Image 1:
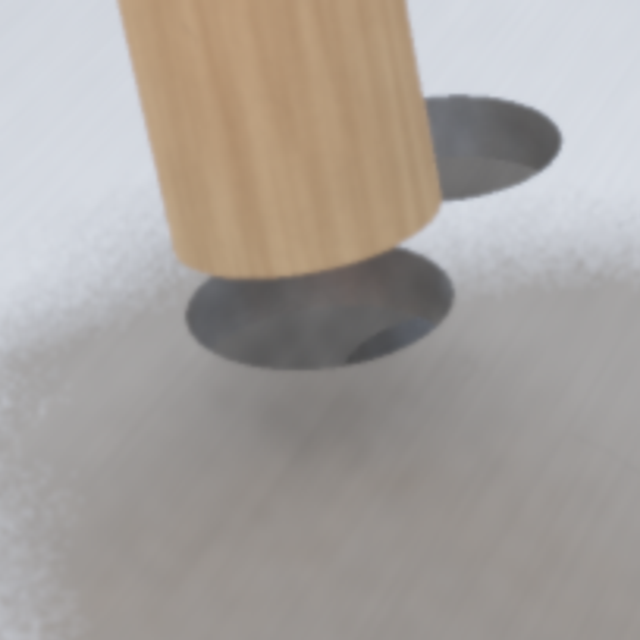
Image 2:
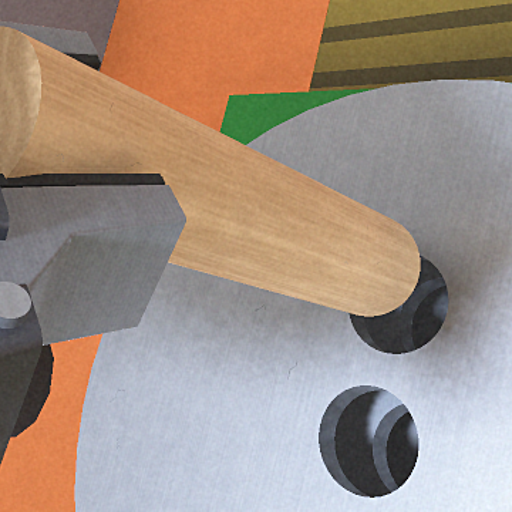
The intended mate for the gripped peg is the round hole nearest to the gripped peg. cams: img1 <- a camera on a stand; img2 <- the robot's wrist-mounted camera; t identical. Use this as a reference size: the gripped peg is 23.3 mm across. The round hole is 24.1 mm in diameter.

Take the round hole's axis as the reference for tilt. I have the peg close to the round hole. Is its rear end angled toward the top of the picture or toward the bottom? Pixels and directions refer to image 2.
Bottom

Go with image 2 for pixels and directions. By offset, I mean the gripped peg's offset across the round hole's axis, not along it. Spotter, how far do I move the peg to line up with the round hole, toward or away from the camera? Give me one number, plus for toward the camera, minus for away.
+3.7 mm

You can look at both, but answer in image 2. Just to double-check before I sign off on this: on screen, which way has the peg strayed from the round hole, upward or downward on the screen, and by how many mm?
Upward, 4.9 mm

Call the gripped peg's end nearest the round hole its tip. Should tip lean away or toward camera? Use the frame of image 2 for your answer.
toward

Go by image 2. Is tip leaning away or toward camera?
away
